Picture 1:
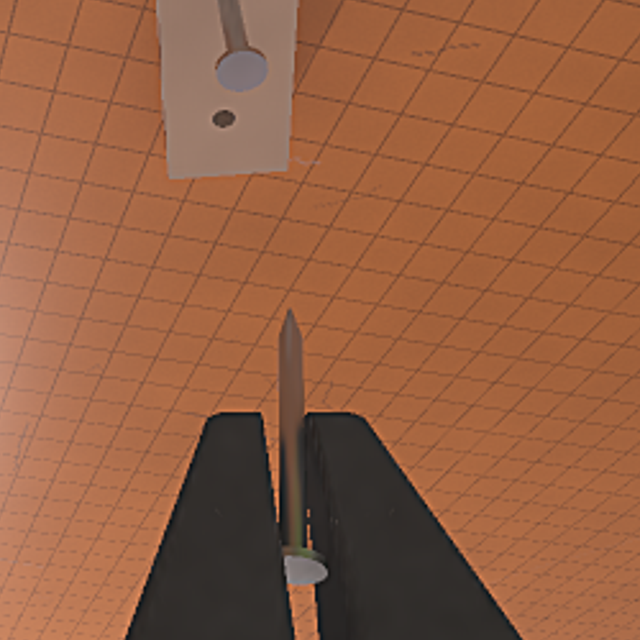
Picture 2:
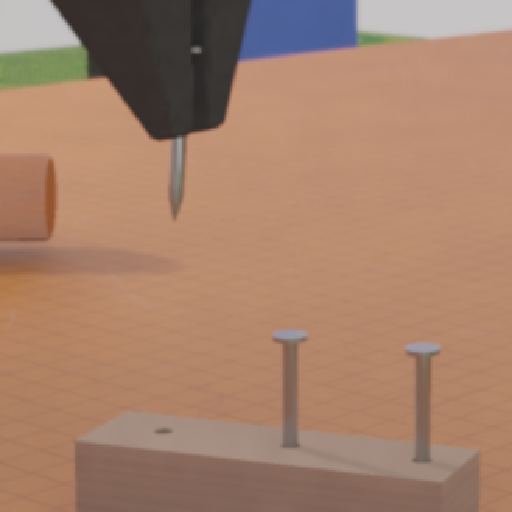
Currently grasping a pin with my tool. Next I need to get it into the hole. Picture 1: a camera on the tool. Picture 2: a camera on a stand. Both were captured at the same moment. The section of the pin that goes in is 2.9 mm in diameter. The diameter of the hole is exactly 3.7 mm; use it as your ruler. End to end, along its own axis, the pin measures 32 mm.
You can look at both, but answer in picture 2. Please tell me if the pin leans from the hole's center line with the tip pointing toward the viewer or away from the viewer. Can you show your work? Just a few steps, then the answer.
Tip at (174, 221)
10 mm back along its center line: (177, 167)
If it were straight, that would be at (173, 168)
The difference has a component of 1.2 px away from the viewer
At about 0.96 px/mm, that's 1.2 / 0.96 = 1.2 mm
Its tail end leans asin(1.2 / 10) = 7° that way, so its tip points toward the viewer
Answer: Toward
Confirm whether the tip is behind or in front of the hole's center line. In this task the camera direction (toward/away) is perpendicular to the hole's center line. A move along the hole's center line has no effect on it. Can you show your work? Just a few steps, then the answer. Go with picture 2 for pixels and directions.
Picture 2: tip at (174, 221), hole at (163, 431)
Picture 1: tip at (289, 309), hole at (223, 119)
Let g be the gap along the axis, d the offset away from picture 2's camera, and s the offset to the right in picture 2
s ≈ 2.7 mm
In picture 2 it looks 38.7 mm out along the axis: 0.95 g + 0.3 d = 38.7
In picture 1 it looks 4.1 mm across the axis (right is positive): -0.93 d - 0.37 s = 4.1
Solving: g = 42.5 mm, d = -5.5 mm
Answer: In front
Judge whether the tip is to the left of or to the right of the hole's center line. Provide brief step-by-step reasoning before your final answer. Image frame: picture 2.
Tip at (174, 221), hole at (163, 431)
Gap along the axis ≈ 42.2 mm
Pushed straight in, it lands at (177, 439)
Its miss has a component of 14.3 px to the right
Scale that way ≈ 5.4 px/mm
Offset = 14.3 / 5.4 = 2.6 mm
Answer: Right
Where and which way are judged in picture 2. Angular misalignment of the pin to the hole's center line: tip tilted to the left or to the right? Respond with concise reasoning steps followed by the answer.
Tip at (174, 221)
10 mm back along its center line: (177, 167)
If it were straight, that would be at (173, 168)
The difference has a component of 3.8 px to the right
At about 5.53 px/mm, that's 3.8 / 5.53 = 0.7 mm
Its tail end leans asin(0.7 / 10) = 4° that way, so its tip points to the left
Answer: Left
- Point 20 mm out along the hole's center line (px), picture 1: (239, 209)
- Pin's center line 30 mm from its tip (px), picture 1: (293, 546)
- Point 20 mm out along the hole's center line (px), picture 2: (161, 329)
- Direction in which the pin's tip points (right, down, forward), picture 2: [-0.06, 1.00, 0.03]
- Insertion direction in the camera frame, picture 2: [-0.03, 0.99, 0.17]
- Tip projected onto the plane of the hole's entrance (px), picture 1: (246, 93)
